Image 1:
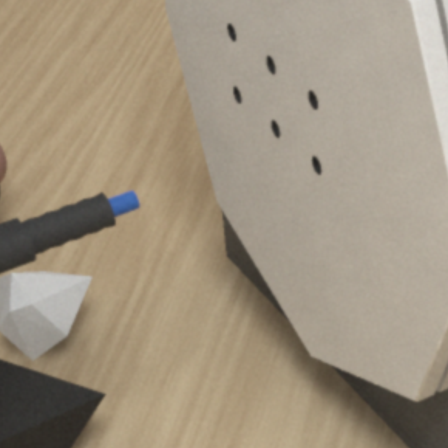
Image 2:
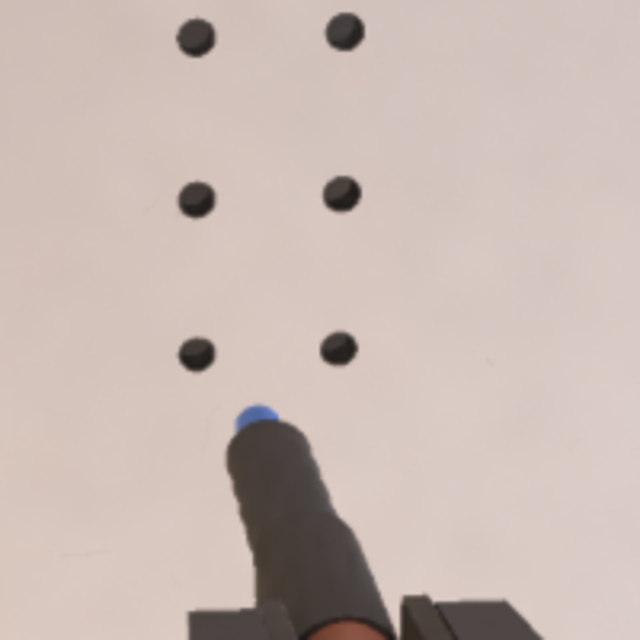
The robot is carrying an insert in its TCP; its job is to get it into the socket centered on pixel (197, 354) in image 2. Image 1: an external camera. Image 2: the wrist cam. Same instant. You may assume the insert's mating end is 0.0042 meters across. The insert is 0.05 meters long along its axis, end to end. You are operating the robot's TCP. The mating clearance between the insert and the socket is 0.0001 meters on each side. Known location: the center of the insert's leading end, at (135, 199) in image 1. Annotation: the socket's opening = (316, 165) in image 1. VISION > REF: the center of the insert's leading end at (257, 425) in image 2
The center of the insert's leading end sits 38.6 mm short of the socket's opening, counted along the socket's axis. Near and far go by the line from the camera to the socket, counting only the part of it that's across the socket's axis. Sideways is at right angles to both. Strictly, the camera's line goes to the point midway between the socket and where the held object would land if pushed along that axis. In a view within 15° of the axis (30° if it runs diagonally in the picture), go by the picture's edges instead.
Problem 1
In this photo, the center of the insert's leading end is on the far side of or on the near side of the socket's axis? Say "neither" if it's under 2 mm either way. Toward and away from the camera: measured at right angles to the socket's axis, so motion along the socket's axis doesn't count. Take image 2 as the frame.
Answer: near side
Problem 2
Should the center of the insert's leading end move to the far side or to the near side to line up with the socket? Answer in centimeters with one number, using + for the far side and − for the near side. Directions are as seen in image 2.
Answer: 0.98
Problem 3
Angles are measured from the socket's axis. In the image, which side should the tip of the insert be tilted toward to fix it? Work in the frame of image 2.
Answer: Left
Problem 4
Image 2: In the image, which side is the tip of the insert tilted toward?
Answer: Right
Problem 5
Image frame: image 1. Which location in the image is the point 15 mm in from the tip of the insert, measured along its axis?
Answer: (69, 223)
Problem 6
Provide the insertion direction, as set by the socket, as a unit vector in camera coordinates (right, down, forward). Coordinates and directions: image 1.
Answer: [0.82, -0.33, 0.47]
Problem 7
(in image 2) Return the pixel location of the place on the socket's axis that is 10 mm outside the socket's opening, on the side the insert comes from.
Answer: (211, 392)
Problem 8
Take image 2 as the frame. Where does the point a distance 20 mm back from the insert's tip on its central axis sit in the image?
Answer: (296, 540)
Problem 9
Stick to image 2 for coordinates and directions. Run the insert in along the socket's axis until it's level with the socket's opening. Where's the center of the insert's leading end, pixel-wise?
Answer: (192, 271)
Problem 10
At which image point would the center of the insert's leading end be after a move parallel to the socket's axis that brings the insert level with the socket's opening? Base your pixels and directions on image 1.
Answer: (294, 147)
